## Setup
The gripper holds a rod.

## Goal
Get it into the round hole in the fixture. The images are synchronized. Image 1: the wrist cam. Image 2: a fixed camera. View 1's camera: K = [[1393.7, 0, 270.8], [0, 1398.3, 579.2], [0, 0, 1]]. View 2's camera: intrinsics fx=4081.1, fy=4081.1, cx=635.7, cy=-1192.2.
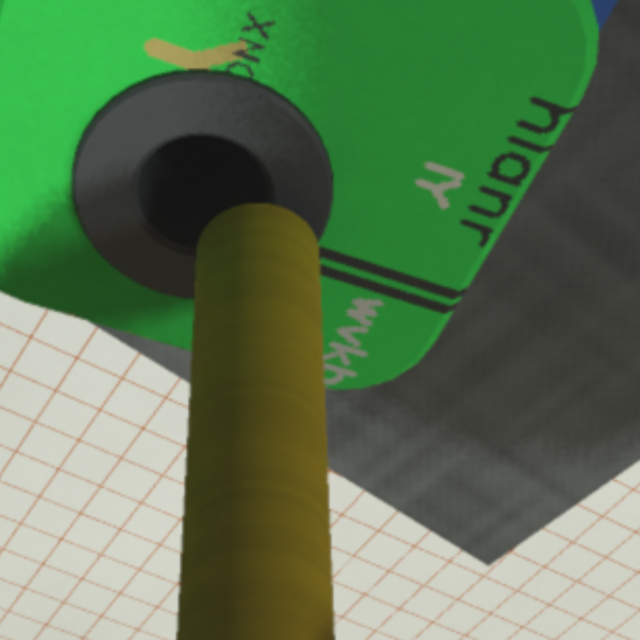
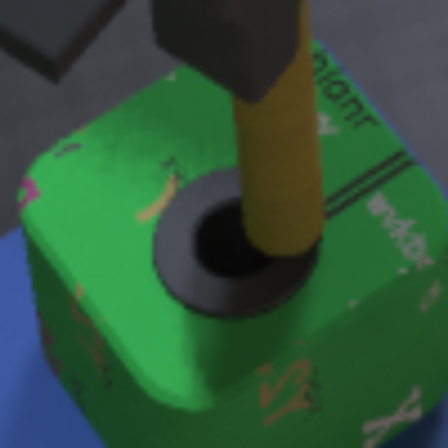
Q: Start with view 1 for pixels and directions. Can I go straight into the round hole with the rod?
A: No. Move the rod 5 mm to the left and 5 mm toward the viewer. Then guide it straight in.
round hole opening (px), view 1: [202, 197]
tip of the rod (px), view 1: [258, 255]
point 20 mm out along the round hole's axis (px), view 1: [195, 337]
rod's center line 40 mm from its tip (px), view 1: [256, 579]
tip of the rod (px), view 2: [285, 220]
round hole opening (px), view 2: [236, 238]
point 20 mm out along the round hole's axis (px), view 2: [227, 157]
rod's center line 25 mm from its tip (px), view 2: [275, 116]
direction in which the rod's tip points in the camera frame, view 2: [0.00, 0.79, 0.62]
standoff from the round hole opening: 2 mm
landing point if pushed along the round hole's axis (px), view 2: [285, 228]
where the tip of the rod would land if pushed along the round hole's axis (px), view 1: [258, 243]
